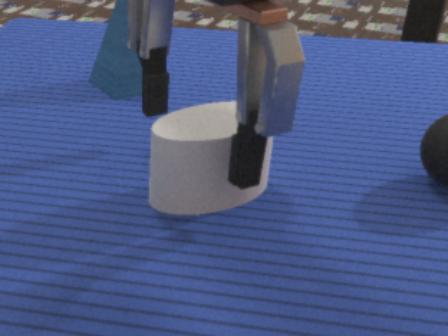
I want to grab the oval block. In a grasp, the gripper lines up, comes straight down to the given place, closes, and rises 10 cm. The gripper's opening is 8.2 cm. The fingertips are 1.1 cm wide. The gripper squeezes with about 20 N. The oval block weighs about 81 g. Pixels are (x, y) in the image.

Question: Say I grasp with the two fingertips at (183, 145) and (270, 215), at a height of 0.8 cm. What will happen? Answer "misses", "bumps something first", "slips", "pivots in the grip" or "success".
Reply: success
